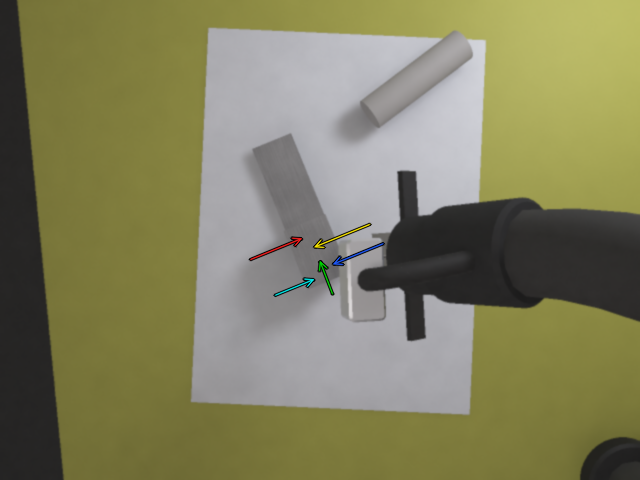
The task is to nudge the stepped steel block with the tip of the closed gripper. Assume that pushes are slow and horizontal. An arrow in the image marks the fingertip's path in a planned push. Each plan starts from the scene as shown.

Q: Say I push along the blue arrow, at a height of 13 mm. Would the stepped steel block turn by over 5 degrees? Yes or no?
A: Yes

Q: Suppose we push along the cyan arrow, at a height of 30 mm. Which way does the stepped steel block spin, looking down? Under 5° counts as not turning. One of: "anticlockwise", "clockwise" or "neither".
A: anticlockwise

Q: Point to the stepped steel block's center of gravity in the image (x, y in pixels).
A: (309, 234)
